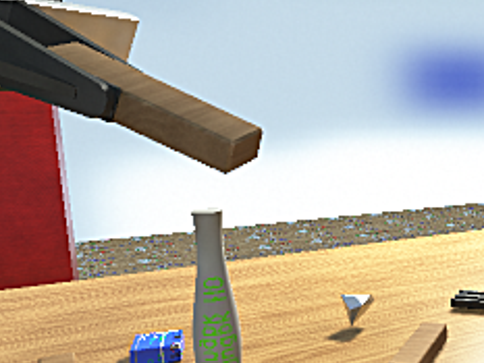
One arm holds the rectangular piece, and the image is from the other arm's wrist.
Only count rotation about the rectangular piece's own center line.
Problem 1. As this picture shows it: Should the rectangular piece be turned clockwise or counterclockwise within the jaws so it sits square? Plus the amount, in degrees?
clockwise, 13.7 degrees
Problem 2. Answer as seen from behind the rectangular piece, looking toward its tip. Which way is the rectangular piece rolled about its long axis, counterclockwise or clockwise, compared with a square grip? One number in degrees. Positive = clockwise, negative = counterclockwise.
13.7
